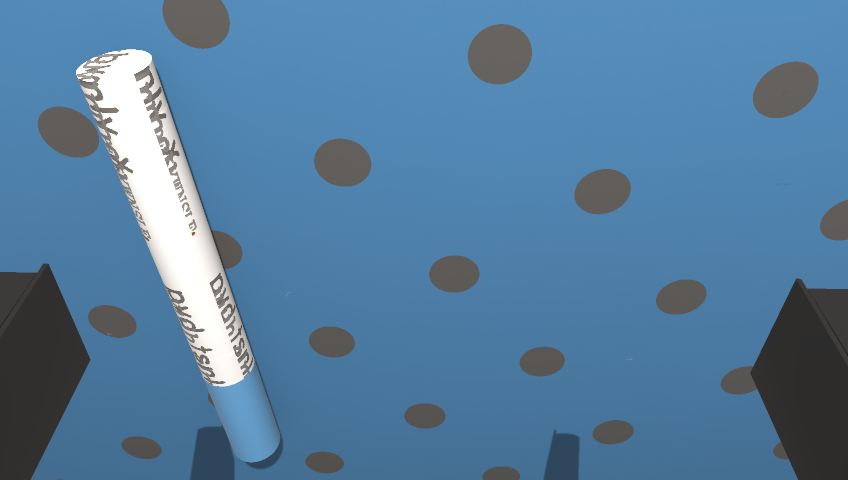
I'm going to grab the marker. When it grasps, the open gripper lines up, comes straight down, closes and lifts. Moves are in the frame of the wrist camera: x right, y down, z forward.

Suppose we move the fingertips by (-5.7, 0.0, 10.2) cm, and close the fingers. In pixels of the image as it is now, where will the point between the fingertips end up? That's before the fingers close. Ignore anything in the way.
(214, 279)

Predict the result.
It's held firmly, and lifts cleanly.

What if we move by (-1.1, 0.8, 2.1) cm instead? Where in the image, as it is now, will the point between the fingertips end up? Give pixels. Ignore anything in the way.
(355, 358)

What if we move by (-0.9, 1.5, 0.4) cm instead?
(358, 431)
